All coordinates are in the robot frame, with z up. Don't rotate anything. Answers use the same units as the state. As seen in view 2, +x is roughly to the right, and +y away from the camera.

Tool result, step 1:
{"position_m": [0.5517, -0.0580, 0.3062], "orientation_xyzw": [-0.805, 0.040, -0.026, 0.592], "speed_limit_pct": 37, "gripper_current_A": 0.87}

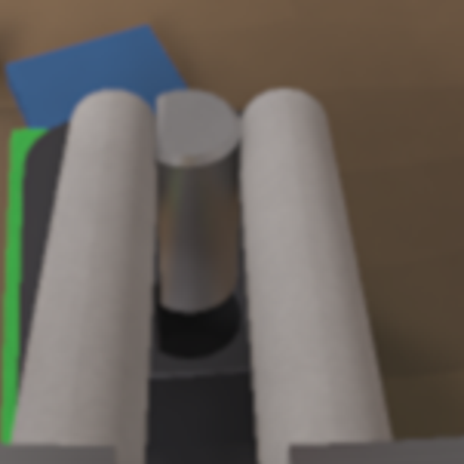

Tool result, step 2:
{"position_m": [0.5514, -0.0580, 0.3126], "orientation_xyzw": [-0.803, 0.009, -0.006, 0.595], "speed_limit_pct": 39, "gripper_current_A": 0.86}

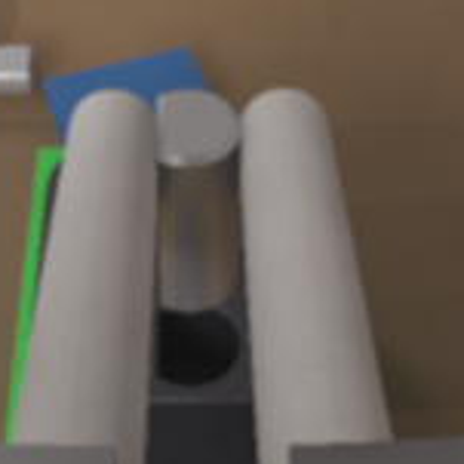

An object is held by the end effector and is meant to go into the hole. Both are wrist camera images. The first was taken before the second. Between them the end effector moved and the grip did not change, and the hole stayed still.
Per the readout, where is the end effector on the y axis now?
-0.0580 m
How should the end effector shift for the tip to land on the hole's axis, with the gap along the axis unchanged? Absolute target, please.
[0.5513, -0.0579, 0.3126]
